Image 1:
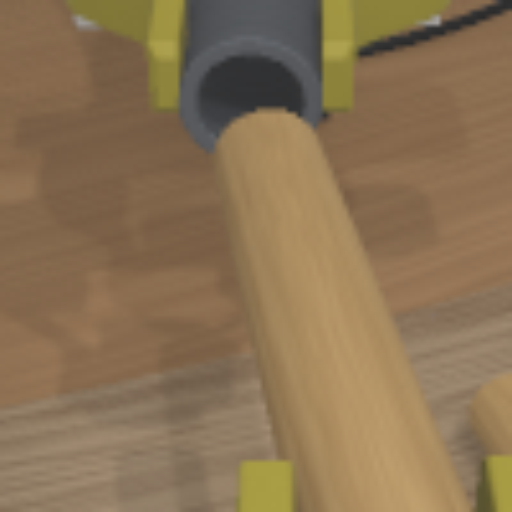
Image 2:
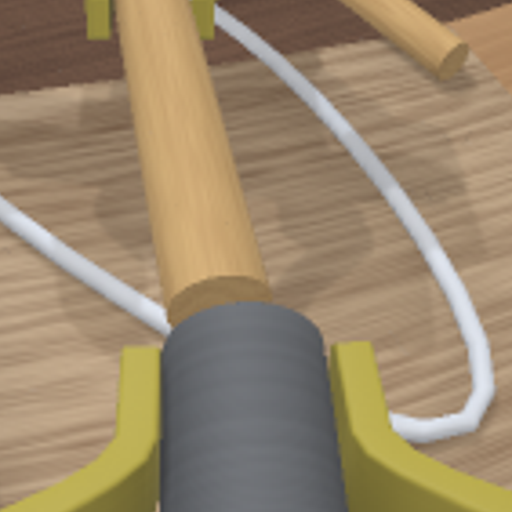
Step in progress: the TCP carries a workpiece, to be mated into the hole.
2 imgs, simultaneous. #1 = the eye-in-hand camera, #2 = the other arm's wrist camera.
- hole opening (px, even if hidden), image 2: [243, 352]
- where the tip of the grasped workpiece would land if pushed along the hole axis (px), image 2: [222, 366]
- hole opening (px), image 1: [250, 104]
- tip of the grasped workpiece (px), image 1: [267, 159]
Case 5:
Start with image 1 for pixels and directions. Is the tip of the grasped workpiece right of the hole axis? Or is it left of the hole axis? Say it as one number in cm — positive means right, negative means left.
0.32
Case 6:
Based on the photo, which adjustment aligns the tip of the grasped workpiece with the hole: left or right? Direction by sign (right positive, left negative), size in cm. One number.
-0.32
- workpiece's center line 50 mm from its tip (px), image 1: [322, 335]
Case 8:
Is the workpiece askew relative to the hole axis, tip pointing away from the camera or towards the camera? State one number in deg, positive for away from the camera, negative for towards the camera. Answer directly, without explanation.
5.8
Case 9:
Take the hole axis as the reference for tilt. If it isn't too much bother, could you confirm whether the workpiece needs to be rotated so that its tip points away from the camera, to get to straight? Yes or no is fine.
No
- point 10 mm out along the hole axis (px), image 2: [239, 302]
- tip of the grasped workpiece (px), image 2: [219, 308]
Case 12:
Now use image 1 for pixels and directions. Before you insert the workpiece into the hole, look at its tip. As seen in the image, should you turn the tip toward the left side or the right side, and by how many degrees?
The right side, 8.3 degrees
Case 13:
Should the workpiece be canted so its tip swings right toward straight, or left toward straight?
Right
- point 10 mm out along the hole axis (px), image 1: [248, 135]
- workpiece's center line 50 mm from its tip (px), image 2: [174, 106]
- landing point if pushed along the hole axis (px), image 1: [268, 122]
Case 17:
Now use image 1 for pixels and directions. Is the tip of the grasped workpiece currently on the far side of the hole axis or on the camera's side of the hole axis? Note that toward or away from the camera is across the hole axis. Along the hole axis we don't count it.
far side
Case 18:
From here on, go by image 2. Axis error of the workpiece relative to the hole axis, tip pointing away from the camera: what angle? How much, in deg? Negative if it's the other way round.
5.9
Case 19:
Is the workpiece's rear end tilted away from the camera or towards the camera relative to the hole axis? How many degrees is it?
towards, 5.9°
